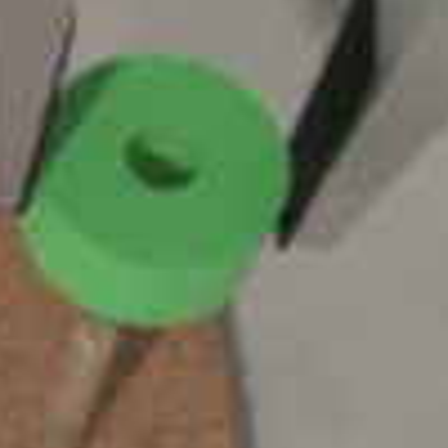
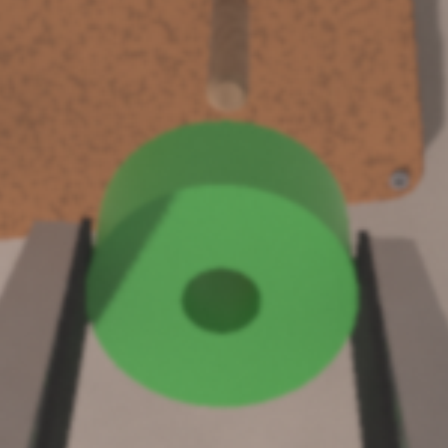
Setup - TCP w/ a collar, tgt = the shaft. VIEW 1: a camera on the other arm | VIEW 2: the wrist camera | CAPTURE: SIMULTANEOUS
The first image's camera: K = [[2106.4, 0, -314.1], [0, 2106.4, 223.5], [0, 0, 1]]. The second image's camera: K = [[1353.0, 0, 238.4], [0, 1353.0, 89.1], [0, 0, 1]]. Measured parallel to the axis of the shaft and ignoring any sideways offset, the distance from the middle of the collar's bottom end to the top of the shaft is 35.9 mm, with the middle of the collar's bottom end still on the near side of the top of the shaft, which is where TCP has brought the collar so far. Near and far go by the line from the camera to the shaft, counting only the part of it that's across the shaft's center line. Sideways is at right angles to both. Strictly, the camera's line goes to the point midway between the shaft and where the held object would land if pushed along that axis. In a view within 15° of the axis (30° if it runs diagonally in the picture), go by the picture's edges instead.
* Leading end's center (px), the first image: [141, 218]
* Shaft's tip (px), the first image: [99, 329]
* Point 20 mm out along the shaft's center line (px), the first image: [121, 267]
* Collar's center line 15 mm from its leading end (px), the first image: [161, 162]
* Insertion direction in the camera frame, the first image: [0.01, 0.48, 0.87]
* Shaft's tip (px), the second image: [227, 95]
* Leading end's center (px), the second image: [223, 228]
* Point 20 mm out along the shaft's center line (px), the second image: [226, 161]
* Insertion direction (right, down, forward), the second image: [0.00, -0.46, 0.89]
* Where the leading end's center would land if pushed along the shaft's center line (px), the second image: [227, 100]
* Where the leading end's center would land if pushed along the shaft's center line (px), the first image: [98, 334]

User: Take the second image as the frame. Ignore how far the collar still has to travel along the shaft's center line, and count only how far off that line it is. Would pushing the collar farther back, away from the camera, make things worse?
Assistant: Yes
